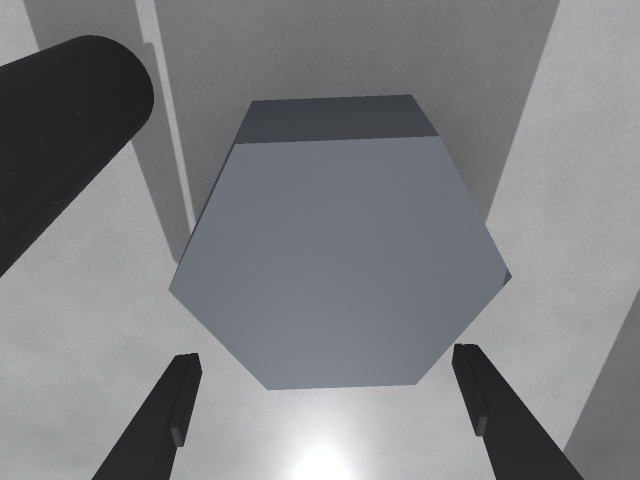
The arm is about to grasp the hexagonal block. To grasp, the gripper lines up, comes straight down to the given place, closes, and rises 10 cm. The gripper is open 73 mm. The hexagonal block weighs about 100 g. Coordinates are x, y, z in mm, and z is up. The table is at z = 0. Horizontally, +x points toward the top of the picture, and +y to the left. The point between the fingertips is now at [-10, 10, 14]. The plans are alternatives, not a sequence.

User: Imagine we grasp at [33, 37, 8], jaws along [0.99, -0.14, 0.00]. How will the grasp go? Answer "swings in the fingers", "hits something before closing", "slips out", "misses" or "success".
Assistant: slips out

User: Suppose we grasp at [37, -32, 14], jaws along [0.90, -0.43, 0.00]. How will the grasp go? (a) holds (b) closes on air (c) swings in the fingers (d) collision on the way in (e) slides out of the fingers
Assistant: d

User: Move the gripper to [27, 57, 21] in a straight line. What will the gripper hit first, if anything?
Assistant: The hexagonal block

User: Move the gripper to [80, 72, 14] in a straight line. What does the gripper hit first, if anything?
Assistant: The hexagonal block
